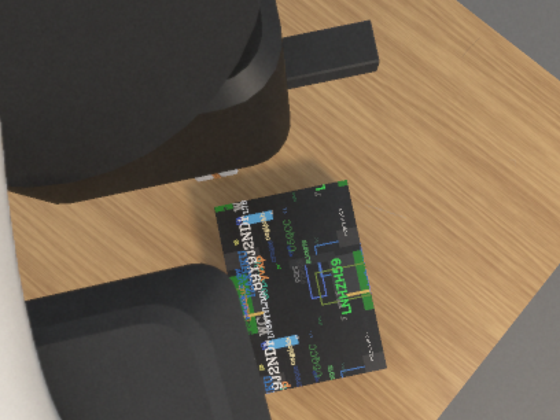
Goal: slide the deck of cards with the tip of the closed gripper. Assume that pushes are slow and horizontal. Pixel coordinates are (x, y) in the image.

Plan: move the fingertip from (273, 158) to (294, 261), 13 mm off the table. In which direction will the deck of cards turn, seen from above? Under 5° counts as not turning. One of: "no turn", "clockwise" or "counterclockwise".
no turn
